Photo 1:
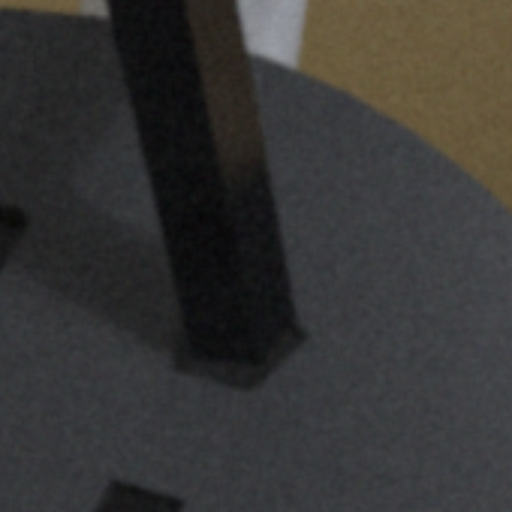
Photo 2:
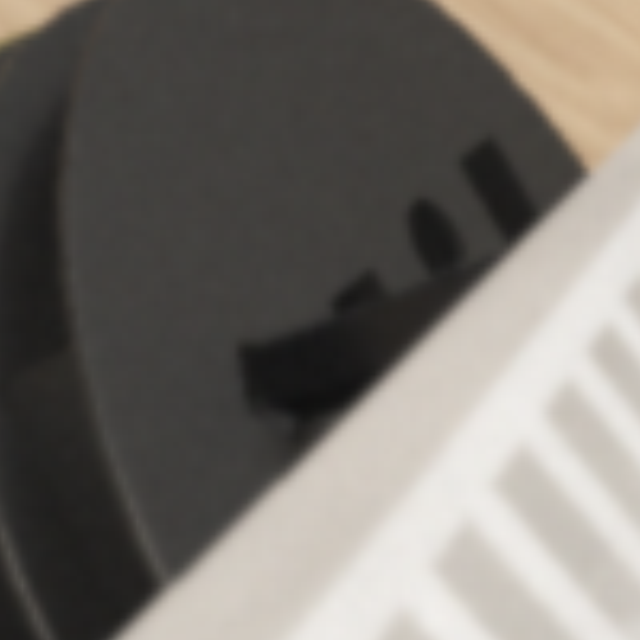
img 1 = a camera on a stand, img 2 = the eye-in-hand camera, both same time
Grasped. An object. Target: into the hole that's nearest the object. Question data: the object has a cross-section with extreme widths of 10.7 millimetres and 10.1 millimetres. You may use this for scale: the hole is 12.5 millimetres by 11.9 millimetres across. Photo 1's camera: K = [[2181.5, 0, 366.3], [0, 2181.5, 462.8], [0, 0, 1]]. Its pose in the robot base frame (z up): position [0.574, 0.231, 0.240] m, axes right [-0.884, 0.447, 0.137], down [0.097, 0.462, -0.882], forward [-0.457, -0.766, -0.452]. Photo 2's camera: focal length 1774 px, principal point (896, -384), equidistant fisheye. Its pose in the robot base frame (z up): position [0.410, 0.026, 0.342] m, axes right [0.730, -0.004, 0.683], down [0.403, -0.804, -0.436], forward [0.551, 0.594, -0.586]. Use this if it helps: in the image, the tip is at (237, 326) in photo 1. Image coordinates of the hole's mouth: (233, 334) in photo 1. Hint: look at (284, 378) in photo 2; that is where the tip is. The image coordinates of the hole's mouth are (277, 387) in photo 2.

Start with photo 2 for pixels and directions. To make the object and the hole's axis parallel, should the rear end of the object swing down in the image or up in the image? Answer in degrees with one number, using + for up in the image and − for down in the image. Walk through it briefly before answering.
Tip at (284, 378)
20 mm back along its center line: (424, 329)
If it were straight, that would be at (422, 315)
The difference has a component of 14.5 px down in the image
At about 9.42 px/mm, that's 14.5 / 9.42 = 1.5 mm
Its rear end leans asin(1.5 / 20) = 4° that way, so its tip points up in the image
Final answer: 4

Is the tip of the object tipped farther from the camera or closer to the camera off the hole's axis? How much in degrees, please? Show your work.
Tip at (284, 378)
20 mm back along its center line: (424, 329)
If it were straight, that would be at (422, 315)
The difference has a component of 4.0 px closer to the camera
At about 4.64 px/mm, that's 4.0 / 4.64 = 0.9 mm
Its rear end leans asin(0.9 / 20) = 3° that way, so its tip points farther from the camera
Final answer: Farther, 3°

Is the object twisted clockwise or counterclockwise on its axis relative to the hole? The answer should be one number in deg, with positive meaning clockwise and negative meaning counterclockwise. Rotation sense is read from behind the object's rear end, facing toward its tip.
-12

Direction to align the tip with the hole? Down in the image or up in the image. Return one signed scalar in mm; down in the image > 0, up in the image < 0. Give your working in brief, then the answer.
Tip at (284, 378), hole at (277, 387)
Gap along the axis ≈ 1.6 mm
Pushed straight in, it lands at (274, 382)
Its miss has a component of 5.4 px up in the image
Scale that way ≈ 9.0 px/mm
Offset = 5.4 / 9.0 = 0.6 mm
Final answer: 0.6
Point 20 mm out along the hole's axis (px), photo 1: (208, 192)
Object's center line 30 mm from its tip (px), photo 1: (184, 81)
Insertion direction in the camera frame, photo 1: [0.06, 0.57, 0.82]
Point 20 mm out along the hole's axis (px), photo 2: (413, 325)
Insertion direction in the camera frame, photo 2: [-0.86, 0.50, 0.10]
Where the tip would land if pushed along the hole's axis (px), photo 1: (239, 336)

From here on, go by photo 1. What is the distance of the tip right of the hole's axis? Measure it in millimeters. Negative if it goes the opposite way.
0.5

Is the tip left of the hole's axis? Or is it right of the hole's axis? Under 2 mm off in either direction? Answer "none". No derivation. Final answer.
none

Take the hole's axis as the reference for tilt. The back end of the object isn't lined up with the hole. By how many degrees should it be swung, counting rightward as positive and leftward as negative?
+2°

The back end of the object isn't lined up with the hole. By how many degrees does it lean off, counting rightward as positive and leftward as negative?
-2°
